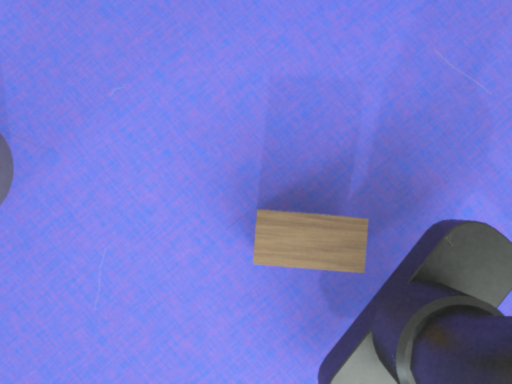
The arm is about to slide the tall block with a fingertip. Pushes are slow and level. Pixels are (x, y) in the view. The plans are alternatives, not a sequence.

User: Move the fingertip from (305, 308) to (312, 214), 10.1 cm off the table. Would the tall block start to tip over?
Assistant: Yes.

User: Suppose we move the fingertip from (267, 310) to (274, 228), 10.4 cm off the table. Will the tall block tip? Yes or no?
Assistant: Yes
